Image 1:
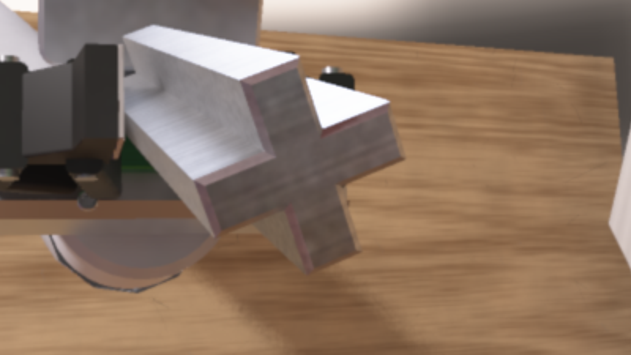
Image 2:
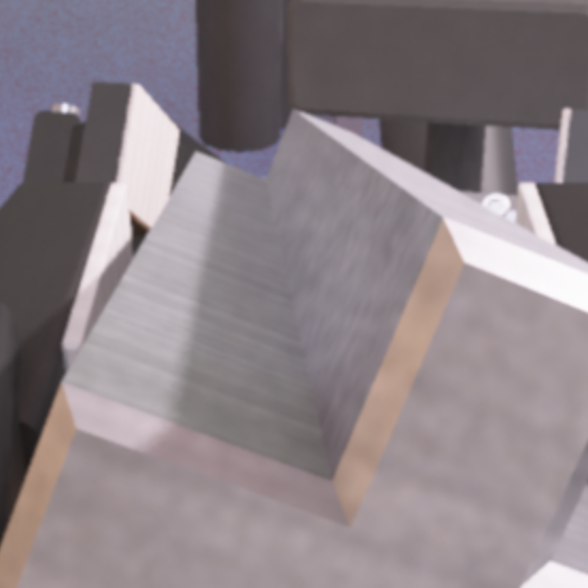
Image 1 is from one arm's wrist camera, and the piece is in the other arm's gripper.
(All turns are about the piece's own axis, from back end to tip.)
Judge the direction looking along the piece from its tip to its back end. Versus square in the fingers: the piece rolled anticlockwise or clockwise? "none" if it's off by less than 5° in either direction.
Anticlockwise
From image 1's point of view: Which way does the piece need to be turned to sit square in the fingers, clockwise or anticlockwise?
Clockwise
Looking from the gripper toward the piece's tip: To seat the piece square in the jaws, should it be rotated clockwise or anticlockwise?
Anticlockwise
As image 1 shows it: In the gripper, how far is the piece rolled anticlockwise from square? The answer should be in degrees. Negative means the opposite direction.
21.9
